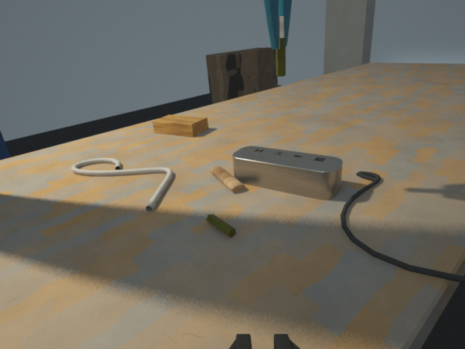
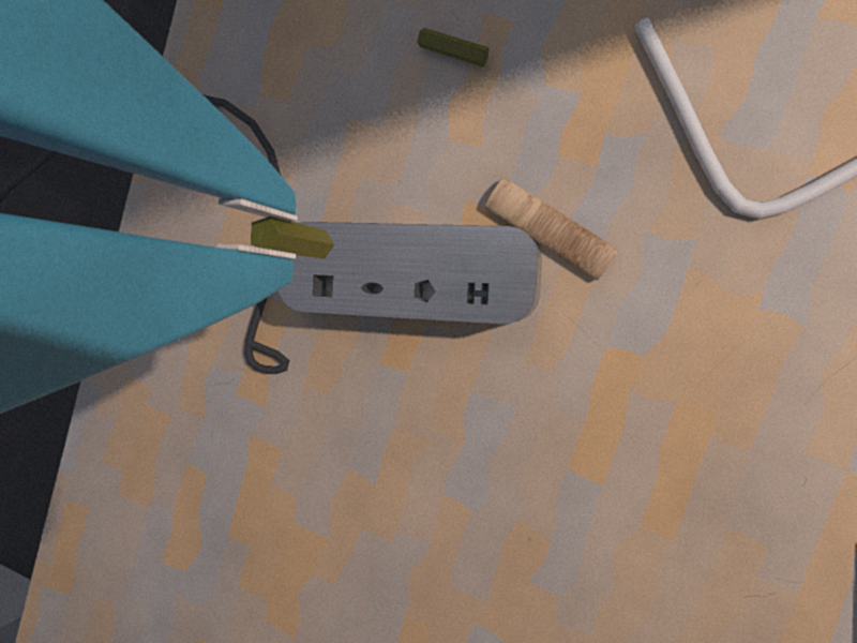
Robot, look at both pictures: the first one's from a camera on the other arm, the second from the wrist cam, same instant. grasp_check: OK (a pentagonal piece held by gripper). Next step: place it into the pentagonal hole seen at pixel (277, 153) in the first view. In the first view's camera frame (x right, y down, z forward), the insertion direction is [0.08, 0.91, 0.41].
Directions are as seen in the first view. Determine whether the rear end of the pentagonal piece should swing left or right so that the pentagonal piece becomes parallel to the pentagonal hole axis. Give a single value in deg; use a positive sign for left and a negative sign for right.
1
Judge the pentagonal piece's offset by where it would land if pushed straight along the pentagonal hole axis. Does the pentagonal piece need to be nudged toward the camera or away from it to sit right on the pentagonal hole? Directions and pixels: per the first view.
Away from it
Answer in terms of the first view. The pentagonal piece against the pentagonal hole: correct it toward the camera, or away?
away
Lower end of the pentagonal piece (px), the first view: x=280, y=75
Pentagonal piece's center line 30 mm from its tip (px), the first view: x=280, y=39
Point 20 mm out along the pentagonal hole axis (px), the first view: x=277, y=134
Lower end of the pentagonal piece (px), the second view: x=321, y=244
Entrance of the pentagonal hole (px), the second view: x=423, y=290
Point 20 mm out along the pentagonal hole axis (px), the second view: x=410, y=289
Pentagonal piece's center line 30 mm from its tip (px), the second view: x=266, y=234
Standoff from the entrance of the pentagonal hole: 79.5 mm
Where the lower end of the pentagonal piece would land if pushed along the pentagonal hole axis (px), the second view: x=401, y=262
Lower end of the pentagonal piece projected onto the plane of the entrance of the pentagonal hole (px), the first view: x=282, y=158
